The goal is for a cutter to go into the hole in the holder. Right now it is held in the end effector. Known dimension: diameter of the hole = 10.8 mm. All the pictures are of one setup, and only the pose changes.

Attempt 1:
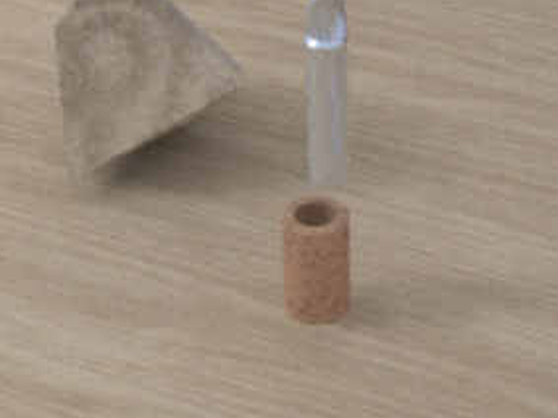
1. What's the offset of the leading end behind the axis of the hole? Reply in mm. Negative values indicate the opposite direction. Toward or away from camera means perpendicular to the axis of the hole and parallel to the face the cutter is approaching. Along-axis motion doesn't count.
5.3
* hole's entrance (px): (315, 214)

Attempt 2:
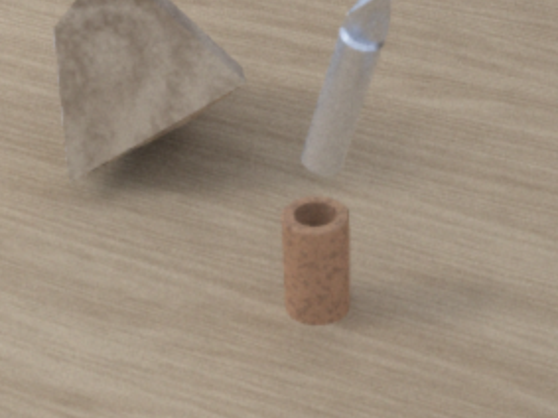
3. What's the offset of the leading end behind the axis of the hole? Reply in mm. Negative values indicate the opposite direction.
-8.4
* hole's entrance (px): (315, 214)
